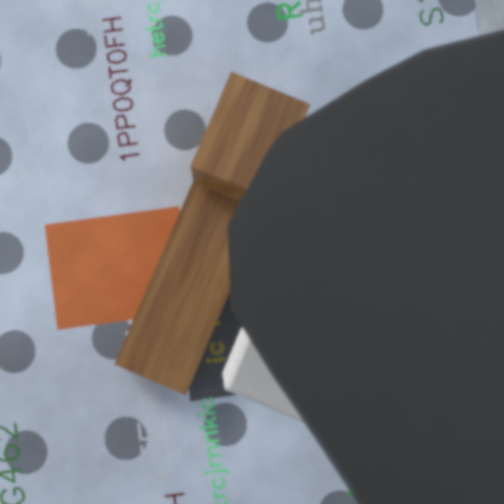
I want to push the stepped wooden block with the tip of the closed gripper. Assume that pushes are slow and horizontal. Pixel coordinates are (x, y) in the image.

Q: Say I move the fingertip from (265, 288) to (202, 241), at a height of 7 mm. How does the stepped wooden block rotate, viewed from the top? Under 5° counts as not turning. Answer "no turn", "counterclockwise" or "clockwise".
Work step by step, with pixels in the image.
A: In the image, it goes mostly left.
The center of mass is at (225, 200).
The push's line passes below the center of mass.
Pushing left, below the center of mass, turns it clockwise.
Answer: clockwise
